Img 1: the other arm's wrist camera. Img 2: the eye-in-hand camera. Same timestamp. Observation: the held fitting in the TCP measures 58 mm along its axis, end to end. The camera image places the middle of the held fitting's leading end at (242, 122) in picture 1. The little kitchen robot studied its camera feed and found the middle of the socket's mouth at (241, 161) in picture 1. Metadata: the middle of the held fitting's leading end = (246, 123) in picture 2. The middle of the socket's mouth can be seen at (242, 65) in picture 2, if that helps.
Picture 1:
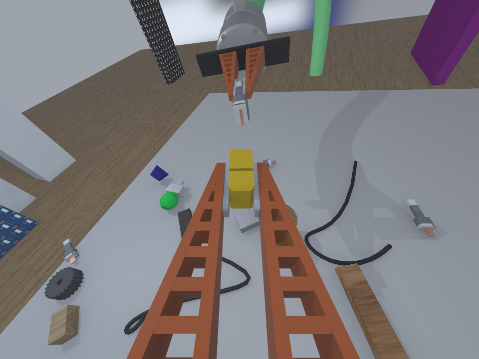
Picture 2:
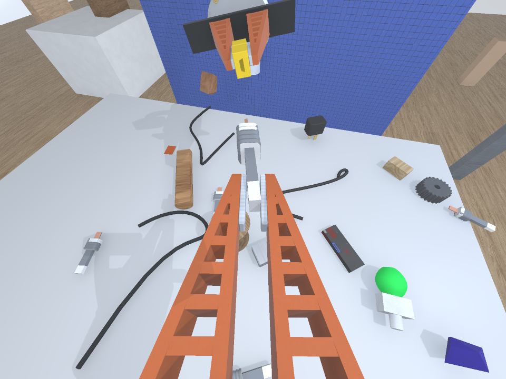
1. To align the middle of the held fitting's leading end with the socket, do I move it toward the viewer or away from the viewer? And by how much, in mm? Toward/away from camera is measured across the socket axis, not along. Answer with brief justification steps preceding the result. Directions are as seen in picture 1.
Picture 1: tip at (242, 122), socket at (241, 161)
Picture 2: tip at (246, 123), socket at (242, 65)
Let g be the gap along the axis, d the offset away from picture 1's camera, and s the offset to the right in picture 1
s ≈ 0.8 mm
In picture 1 it looks 29.8 mm out along the axis: 0.7 g - 0.71 d = 29.8
In picture 2 it looks 29.3 mm out along the axis: 0.38 g + 0.92 d + 0.14 s = 29.3
Solving: g = 52.7 mm, d = 10.0 mm
So: Toward, 10.0 mm
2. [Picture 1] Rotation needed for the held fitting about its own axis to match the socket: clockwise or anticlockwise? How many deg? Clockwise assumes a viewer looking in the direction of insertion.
Anticlockwise, 9°
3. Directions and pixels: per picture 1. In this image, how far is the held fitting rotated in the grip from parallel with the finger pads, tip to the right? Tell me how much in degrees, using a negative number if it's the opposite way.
5
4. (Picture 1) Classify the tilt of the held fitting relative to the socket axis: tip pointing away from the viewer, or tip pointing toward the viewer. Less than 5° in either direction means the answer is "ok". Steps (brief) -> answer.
Tip at (242, 122)
50 mm back along its center line: (239, 90)
If it were straight, that would be at (241, 91)
The difference has a component of 1.4 px toward the viewer
At about 1.09 px/mm, that's 1.4 / 1.09 = 1.3 mm
Its rear end leans asin(1.3 / 50) = 1° that way, so its tip points away from the viewer
So: ok
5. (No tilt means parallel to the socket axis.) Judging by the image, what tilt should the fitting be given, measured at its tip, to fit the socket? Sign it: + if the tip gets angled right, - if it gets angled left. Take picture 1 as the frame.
-2°
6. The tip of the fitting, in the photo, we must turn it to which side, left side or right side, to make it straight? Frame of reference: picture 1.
left
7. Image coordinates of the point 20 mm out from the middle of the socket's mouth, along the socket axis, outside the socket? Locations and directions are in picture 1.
(241, 137)
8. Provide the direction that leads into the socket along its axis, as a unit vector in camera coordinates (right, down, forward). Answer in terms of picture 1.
[0.00, 0.77, -0.64]
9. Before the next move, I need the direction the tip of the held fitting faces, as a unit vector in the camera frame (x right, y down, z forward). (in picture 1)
[0.03, 0.78, -0.62]
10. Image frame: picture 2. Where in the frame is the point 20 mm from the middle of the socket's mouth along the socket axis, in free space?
(242, 79)
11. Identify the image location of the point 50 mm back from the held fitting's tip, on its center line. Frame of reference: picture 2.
(253, 190)
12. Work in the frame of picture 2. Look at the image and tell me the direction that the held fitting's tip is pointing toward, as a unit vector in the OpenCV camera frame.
[-0.09, -0.80, 0.59]
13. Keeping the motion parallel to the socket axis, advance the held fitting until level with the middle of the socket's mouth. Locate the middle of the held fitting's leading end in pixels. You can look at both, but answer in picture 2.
(243, 80)
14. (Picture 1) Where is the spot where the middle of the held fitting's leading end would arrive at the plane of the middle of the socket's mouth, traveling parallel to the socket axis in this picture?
(242, 174)
